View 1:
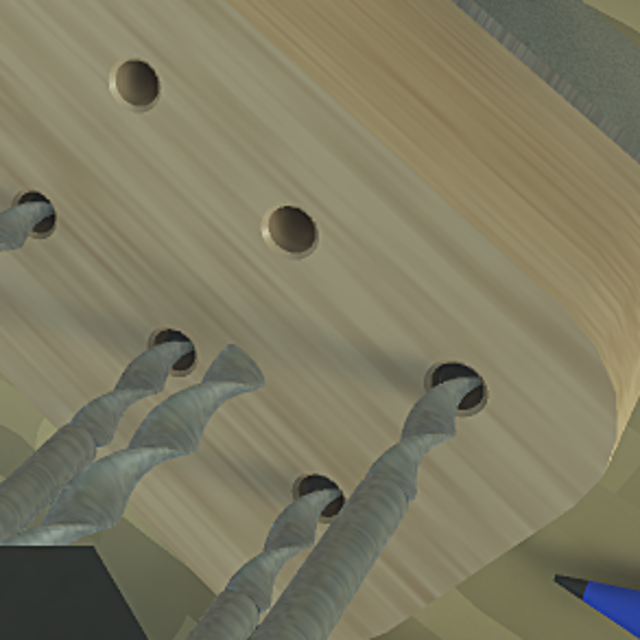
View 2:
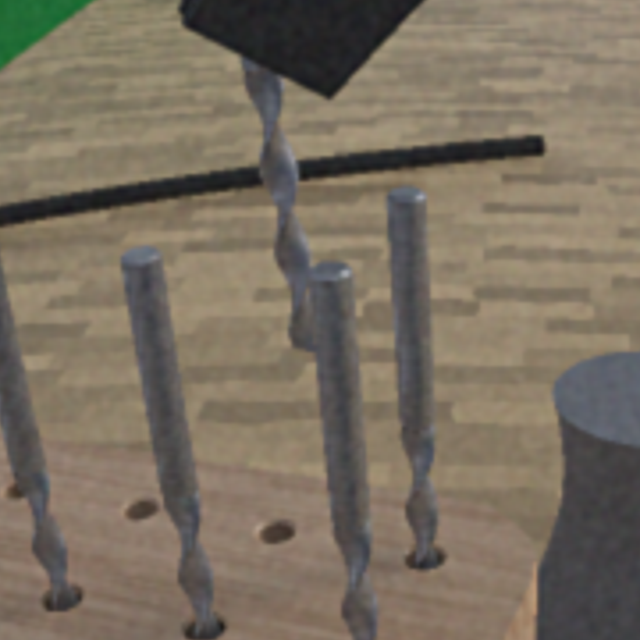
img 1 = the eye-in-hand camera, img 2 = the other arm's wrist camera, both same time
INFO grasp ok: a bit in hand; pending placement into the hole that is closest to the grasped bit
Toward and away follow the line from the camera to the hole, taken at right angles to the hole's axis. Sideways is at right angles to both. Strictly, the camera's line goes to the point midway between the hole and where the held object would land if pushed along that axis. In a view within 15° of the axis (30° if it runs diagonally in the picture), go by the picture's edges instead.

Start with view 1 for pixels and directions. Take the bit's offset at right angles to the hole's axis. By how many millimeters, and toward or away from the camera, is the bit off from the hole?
3.8 mm toward the camera.
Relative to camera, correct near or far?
Far
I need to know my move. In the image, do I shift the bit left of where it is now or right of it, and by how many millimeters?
Left of it, 4.7 mm
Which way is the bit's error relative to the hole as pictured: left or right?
Right
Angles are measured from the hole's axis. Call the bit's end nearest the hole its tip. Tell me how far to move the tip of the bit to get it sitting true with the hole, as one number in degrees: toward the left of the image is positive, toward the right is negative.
3°
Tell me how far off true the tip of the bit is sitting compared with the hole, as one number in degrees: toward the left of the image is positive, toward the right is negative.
-3°
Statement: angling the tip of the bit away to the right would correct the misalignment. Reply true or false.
false
